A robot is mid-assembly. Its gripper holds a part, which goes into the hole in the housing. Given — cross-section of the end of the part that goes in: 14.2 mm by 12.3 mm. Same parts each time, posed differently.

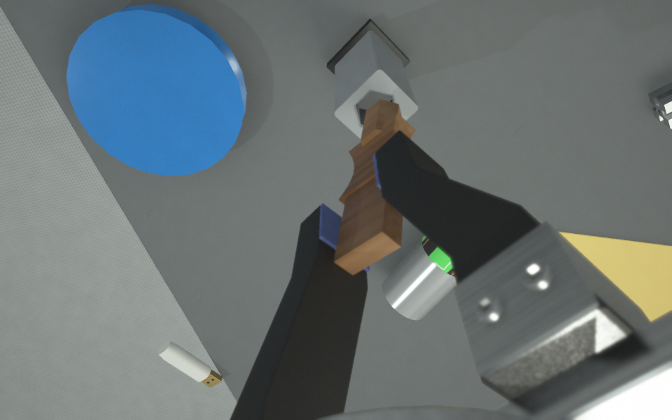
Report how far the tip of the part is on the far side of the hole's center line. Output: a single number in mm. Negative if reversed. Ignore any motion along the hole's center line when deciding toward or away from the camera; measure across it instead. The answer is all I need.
-1.1
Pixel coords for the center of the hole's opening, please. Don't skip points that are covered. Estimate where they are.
x=376, y=111
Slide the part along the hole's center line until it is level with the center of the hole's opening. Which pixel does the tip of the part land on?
x=383, y=106

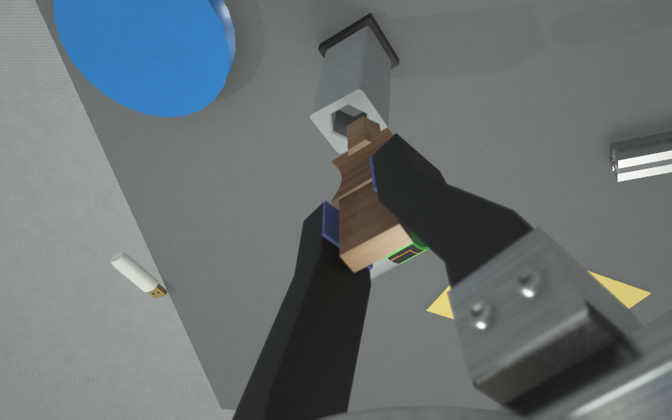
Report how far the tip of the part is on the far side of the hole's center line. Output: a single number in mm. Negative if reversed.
-4.4
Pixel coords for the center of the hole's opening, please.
x=349, y=123
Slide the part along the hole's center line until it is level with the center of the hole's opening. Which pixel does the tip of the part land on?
x=365, y=115

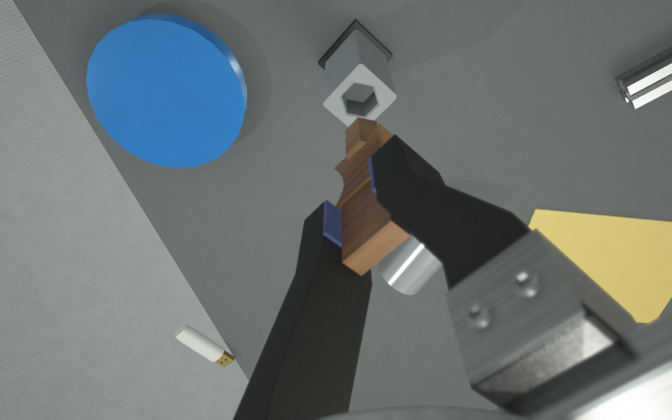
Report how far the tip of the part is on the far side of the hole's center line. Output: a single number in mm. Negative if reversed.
0.0
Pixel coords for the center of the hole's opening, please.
x=359, y=100
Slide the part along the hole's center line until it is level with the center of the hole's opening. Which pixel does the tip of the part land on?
x=359, y=100

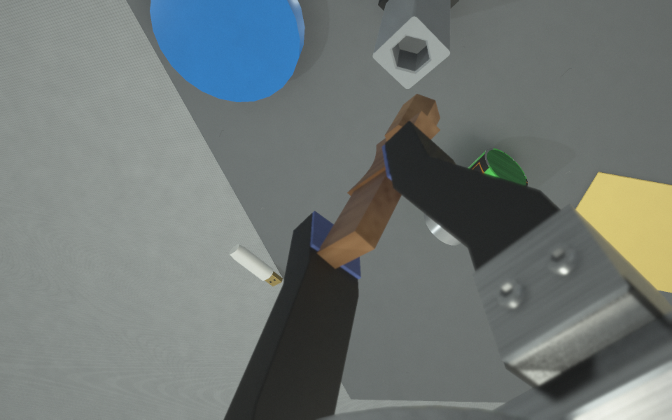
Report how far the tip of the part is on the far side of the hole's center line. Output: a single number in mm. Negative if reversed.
0.8
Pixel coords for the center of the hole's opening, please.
x=410, y=54
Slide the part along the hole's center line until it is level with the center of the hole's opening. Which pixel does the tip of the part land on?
x=426, y=57

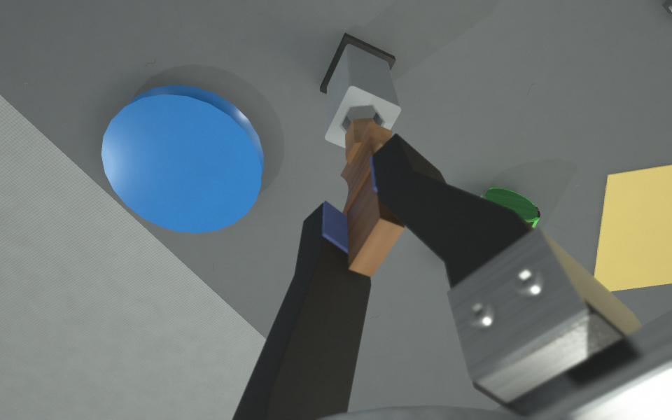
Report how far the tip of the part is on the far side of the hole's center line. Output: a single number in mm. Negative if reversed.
-0.1
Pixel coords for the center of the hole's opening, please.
x=362, y=123
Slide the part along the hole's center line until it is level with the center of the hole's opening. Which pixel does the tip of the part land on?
x=362, y=123

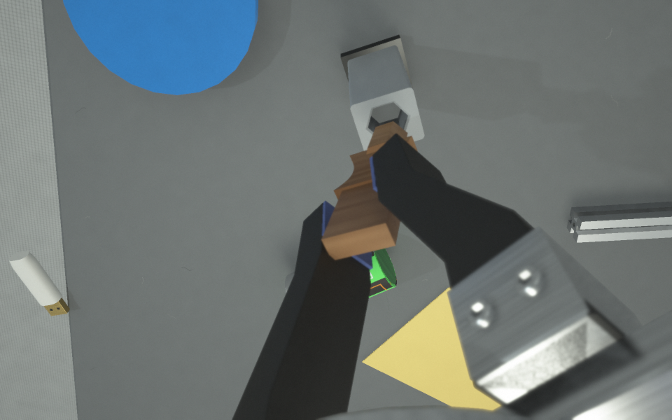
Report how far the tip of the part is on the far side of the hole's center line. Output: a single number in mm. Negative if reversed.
2.3
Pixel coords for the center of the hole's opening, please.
x=388, y=122
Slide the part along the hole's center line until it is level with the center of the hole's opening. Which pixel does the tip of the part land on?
x=388, y=127

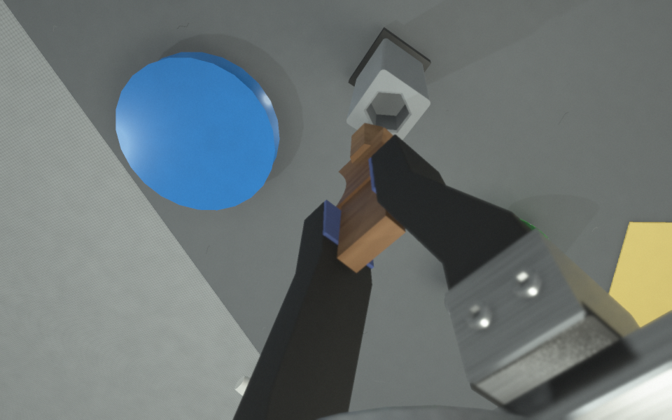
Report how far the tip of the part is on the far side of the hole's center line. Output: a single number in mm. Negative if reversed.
9.9
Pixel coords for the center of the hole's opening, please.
x=387, y=112
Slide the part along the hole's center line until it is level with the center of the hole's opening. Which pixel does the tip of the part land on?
x=370, y=135
